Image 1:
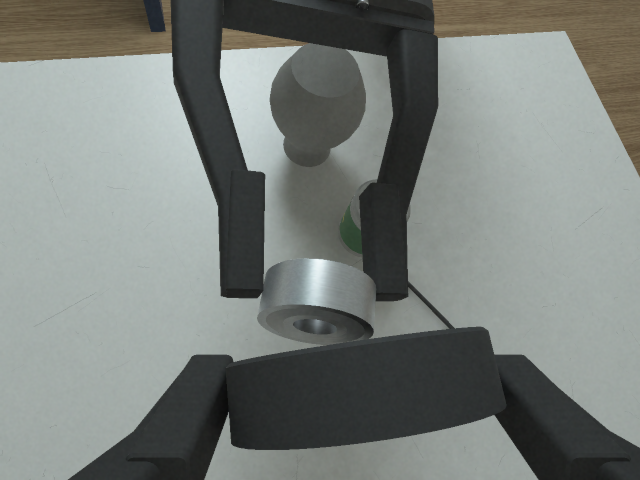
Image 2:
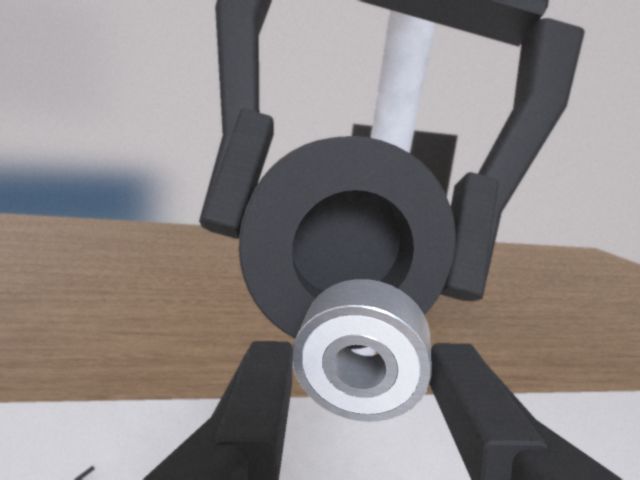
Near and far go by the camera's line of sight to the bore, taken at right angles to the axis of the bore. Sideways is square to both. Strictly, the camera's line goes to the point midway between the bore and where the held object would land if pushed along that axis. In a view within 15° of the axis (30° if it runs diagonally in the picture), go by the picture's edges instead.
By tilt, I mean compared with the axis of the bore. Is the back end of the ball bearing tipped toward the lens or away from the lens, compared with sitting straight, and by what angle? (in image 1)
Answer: Away from the lens, 14°
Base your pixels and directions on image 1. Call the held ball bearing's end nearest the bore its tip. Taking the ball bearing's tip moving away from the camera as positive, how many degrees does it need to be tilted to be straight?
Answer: 14°
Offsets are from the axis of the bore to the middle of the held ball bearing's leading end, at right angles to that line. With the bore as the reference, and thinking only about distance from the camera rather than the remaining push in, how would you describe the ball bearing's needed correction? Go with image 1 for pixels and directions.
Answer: Closer to the camera
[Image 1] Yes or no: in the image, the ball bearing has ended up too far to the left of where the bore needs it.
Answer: Yes
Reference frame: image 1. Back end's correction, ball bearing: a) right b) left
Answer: b
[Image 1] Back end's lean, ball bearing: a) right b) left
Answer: a
